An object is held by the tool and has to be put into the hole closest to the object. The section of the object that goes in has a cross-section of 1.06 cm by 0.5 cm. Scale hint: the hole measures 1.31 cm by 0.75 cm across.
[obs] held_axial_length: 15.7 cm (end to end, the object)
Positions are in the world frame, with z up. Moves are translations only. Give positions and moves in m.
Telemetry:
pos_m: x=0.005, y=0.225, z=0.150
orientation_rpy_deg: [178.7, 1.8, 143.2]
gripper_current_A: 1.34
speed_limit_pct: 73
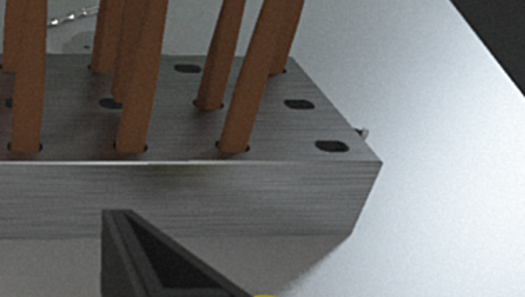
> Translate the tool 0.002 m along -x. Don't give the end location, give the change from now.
x=-0.002, y=0.000, z=0.000
